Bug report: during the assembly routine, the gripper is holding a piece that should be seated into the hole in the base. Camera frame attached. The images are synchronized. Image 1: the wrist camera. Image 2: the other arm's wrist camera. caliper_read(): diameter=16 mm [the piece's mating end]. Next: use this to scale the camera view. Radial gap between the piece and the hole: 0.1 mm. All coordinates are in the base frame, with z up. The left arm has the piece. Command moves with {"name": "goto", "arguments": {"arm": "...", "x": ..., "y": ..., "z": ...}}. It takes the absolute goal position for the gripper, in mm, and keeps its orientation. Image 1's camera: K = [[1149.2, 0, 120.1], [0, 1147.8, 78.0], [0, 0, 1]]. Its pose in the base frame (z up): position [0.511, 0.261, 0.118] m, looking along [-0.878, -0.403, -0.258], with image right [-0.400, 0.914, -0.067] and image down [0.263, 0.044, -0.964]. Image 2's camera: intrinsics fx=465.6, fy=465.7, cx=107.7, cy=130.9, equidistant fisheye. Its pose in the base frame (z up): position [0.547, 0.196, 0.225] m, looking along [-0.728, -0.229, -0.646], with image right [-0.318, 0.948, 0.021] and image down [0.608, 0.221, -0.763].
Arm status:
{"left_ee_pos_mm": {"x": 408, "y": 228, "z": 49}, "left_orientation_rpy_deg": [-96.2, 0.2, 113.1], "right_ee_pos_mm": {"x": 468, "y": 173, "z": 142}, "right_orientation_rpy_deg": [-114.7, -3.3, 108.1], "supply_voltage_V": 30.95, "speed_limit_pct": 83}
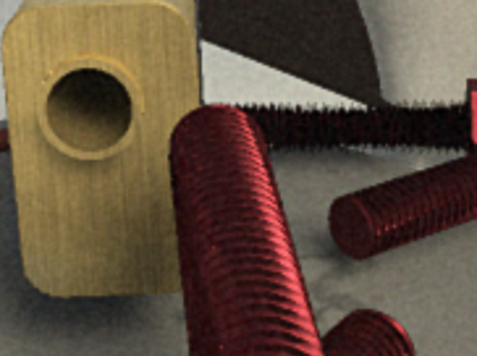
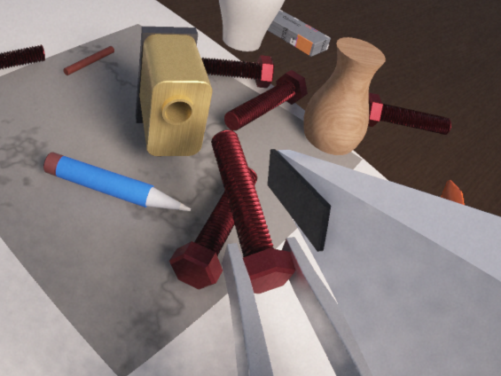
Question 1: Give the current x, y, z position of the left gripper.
{"x": 408, "y": 228, "z": 49}
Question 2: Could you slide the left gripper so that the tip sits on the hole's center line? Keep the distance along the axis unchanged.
{"name": "goto", "arguments": {"arm": "left", "x": 416, "y": 207, "z": 49}}
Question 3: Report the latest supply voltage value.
30.95 V
